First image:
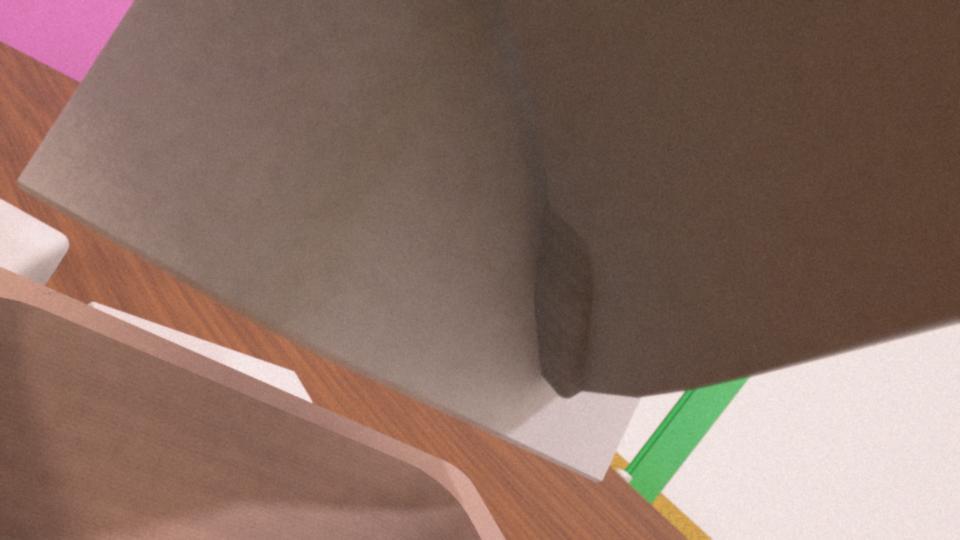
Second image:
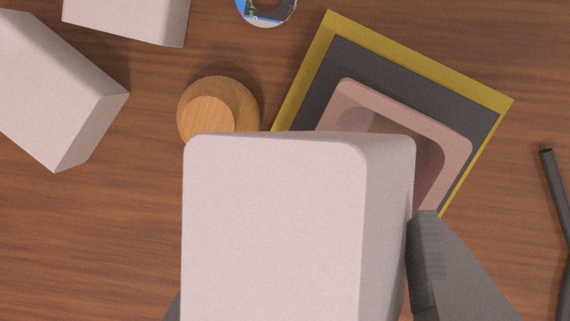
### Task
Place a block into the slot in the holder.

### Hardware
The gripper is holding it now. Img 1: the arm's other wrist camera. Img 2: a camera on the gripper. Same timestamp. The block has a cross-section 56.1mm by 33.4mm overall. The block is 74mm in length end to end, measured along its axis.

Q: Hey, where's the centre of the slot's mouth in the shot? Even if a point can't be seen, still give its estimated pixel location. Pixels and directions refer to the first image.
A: (271, 505)
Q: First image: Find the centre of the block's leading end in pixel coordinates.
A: (365, 363)
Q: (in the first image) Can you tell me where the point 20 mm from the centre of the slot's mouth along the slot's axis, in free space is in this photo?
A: (390, 336)
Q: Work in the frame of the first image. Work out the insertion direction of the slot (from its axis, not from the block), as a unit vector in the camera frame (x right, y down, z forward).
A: [-0.58, 0.81, 0.10]
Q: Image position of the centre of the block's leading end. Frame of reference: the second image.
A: (358, 217)
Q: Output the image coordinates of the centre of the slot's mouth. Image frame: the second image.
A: (358, 201)
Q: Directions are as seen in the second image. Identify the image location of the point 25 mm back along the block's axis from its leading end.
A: (338, 235)
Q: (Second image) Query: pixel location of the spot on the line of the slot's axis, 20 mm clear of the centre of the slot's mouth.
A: (359, 220)
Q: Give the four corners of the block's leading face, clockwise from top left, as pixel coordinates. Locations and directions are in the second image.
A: (315, 131), (415, 136), (403, 308), (307, 289)
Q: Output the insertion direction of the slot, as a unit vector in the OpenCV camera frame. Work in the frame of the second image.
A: [0.15, -0.22, 0.96]
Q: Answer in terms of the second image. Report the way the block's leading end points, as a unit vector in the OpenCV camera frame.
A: [0.39, -0.07, 0.92]
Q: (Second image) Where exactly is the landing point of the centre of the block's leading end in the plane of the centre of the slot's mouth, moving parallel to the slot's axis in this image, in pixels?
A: (357, 202)
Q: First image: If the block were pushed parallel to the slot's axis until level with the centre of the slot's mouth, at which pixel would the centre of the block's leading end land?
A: (266, 503)
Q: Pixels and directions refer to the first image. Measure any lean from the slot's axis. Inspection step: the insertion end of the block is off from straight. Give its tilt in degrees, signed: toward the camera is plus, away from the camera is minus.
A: 15°
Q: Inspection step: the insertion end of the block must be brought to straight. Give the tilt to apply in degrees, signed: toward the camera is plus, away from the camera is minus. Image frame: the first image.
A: -15°
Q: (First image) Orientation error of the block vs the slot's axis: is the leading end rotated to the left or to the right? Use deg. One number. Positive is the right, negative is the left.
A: 7
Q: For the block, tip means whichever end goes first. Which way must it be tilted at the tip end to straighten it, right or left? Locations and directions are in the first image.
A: left
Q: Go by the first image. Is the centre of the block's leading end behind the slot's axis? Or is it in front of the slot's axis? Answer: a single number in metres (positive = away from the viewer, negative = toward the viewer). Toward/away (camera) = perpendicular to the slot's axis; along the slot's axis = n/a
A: -0.0003
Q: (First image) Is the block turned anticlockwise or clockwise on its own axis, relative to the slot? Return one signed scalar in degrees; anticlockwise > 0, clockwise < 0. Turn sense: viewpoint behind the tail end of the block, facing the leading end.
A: 25
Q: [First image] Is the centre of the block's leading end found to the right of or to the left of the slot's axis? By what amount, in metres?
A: 0.0005 m left
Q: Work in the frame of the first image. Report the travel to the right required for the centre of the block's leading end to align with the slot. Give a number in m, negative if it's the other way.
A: 0.0005
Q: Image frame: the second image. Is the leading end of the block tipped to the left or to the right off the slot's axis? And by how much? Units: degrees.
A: 14 degrees right
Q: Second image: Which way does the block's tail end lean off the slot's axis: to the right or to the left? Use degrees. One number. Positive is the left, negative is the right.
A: 14
